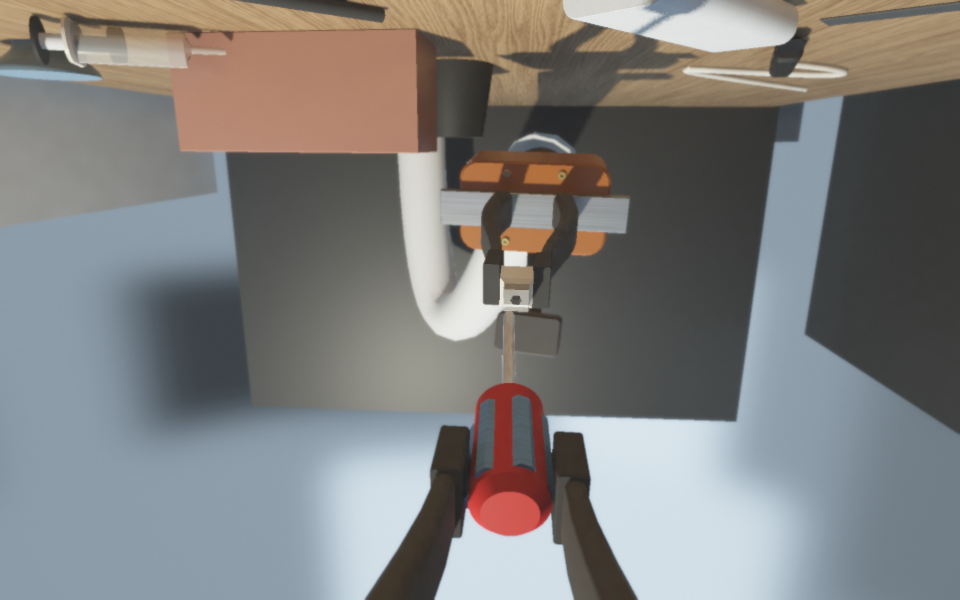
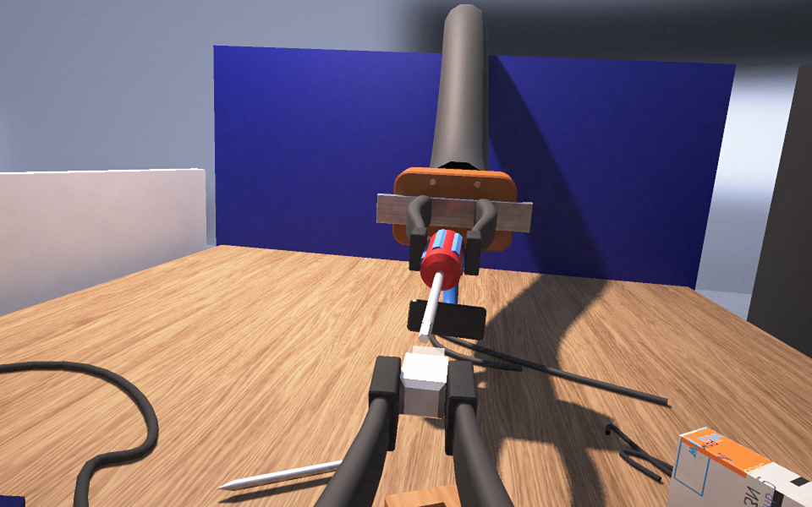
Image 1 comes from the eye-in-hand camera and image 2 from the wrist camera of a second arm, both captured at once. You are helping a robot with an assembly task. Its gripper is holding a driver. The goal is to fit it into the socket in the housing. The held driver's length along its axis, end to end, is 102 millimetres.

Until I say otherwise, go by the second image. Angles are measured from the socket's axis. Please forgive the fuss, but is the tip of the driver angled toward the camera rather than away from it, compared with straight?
No
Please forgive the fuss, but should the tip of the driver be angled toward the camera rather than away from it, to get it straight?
Yes
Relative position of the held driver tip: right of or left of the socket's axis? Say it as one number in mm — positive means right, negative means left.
-2.8
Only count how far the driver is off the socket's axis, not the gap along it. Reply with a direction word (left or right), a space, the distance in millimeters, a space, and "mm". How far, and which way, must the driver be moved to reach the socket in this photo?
right 2.8 mm
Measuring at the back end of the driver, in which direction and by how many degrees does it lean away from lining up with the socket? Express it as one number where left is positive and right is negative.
-2°
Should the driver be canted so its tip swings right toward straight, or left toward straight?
Right
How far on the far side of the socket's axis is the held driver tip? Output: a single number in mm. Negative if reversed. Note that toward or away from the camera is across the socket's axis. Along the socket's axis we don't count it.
-1.2
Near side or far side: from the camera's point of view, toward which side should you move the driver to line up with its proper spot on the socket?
Far side
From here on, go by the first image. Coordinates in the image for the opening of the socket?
[516, 300]
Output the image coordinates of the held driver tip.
[508, 314]
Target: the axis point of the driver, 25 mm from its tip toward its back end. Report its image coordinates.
[508, 346]
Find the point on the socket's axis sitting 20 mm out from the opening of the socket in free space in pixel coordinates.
[515, 321]
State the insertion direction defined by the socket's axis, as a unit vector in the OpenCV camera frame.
[0.07, -0.40, 0.91]
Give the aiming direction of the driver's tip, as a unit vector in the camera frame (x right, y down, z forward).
[0.04, -0.43, 0.90]
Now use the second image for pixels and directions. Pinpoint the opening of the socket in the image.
[428, 359]
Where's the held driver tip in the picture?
[423, 338]
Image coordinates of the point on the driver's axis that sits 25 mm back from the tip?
[431, 307]
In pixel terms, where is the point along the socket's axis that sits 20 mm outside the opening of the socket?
[432, 331]
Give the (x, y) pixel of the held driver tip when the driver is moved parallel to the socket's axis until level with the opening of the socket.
[420, 354]
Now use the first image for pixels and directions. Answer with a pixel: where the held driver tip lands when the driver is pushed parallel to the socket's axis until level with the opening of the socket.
[509, 303]
